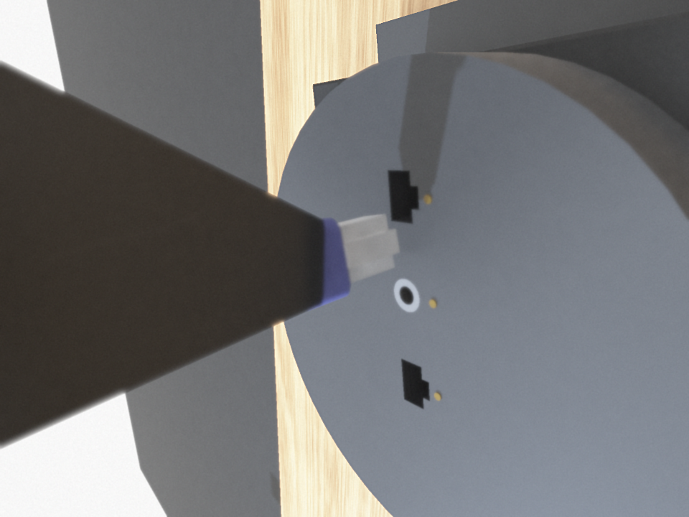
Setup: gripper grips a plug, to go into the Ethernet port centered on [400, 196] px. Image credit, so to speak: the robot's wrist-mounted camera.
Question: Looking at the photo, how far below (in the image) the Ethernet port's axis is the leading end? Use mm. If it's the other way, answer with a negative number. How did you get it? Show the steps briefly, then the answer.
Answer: Leading end at [380, 241], Ethernet port at [400, 196]
Gap along the axis ≈ 7.9 mm
Pushed straight in, it lands at [405, 233]
Its miss has a component of 36.7 px toward the bottom of the picture
Scale that way ≈ 4.41 px/mm
Offset = 36.7 / 4.41 = 8.3 mm
=> 8.3

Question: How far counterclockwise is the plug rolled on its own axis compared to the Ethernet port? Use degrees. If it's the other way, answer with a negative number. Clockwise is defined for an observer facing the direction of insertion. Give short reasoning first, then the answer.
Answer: Across its leading end, its midline runs from [375, 215] to [384, 266]
Matched to the Ethernet port, that would run from [378, 215] to [381, 266]
So it's rolled about 9° counterclockwise
=> 9

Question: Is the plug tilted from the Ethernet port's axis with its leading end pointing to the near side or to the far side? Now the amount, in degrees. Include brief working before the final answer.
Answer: Leading end at [380, 241]
10 mm back along its center line: [346, 251]
If it were straight, that would be at [345, 252]
The difference has a component of 1.7 px to the near side
At about 2.88 px/mm, that's 1.7 / 2.88 = 0.6 mm
Its tail end leans asin(0.6 / 10) = 3° that way, so its leading end points to the far side
=> 3 degrees to the far side

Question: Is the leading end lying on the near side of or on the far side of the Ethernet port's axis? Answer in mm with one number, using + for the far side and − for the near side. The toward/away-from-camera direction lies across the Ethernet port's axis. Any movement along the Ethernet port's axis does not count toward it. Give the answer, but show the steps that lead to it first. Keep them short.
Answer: Leading end at [380, 241], Ethernet port at [400, 196]
Gap along the axis ≈ 7.9 mm
Pushed straight in, it lands at [405, 233]
Its miss has a component of 4.6 px to the far side
Scale that way ≈ 3.09 px/mm
Offset = 4.6 / 3.09 = 1.5 mm
=> 1.5

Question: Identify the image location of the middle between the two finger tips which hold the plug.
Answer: [300, 261]

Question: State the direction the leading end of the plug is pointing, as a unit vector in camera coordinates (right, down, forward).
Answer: [0.74, -0.23, 0.64]

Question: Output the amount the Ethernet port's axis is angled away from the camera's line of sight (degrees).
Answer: 46
